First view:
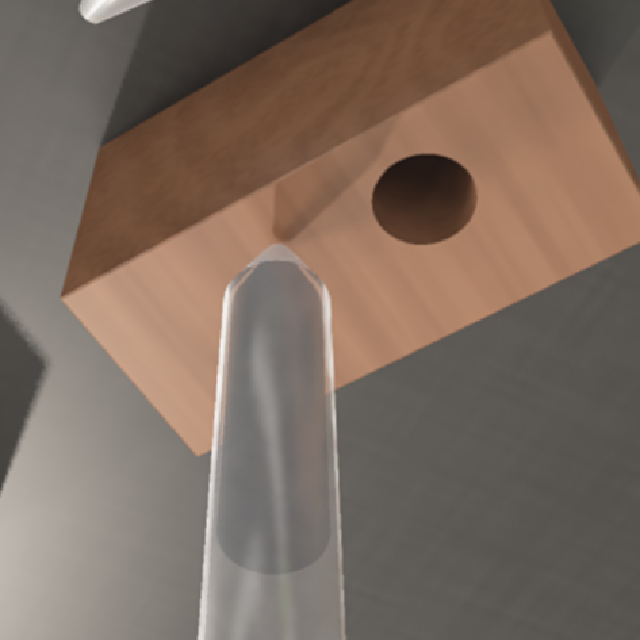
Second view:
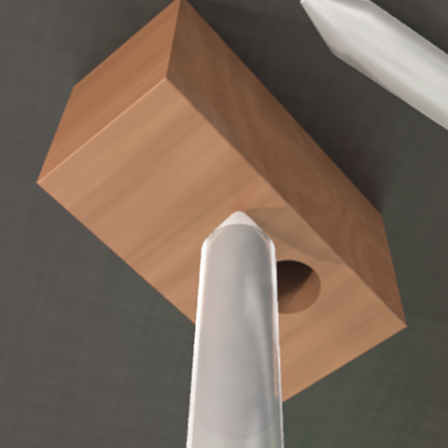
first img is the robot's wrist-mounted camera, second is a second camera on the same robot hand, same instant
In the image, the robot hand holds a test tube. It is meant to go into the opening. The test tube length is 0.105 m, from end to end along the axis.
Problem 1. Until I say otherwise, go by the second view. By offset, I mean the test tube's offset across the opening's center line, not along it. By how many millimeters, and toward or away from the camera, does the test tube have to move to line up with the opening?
20.4 mm away from the camera.
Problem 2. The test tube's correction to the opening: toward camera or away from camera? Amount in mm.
Away from camera, 20.4 mm.
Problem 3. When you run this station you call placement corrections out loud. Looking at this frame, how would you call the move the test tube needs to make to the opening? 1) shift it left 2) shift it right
2
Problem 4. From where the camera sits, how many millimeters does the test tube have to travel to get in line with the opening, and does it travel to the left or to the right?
10.3 mm, to the right
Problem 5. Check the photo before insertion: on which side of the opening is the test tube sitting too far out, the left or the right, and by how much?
The left, 10.3 mm
